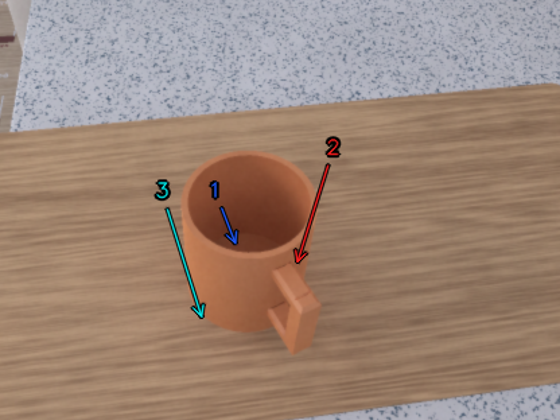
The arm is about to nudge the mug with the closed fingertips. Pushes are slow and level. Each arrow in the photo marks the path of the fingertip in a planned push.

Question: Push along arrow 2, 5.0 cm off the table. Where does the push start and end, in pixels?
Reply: From (328, 165) to (297, 261)

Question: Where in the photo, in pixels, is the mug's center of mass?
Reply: (251, 257)

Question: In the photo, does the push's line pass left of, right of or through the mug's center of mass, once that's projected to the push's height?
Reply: Right of it

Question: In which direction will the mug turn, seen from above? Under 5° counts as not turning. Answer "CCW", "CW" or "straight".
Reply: CW
